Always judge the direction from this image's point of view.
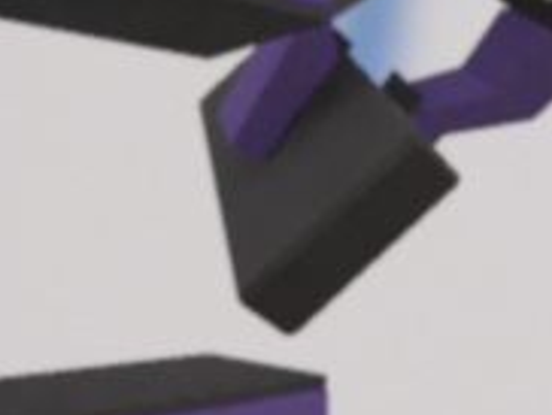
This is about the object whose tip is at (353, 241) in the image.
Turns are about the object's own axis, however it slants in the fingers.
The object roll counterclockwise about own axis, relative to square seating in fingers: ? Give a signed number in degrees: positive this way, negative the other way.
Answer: -11
